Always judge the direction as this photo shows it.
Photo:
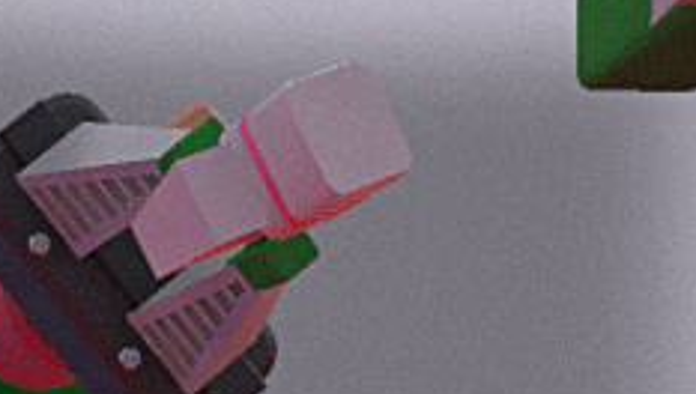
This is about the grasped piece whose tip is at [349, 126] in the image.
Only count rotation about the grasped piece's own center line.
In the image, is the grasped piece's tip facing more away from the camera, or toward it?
toward
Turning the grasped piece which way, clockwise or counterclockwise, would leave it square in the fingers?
counterclockwise
